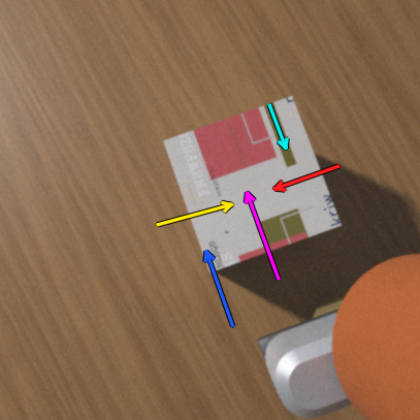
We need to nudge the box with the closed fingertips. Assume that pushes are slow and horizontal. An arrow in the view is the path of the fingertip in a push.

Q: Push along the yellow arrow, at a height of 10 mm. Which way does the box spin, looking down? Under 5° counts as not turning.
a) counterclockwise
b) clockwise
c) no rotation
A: c
